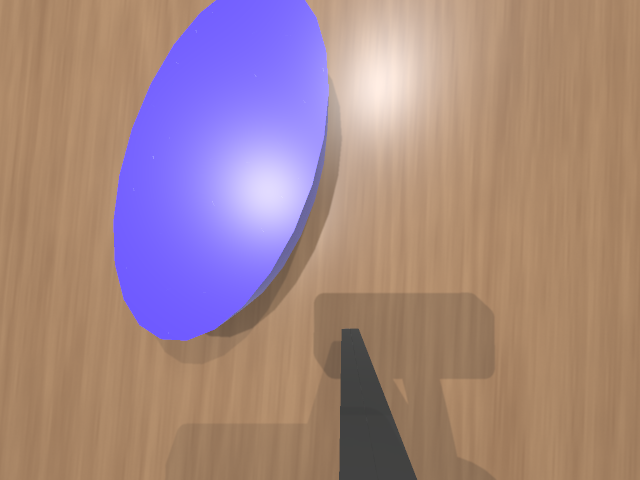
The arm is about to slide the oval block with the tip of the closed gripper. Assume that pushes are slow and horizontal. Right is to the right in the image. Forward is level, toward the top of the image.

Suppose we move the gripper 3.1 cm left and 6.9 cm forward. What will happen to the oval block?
It slides, and turns counterclockwise by about 10° (seen from above).
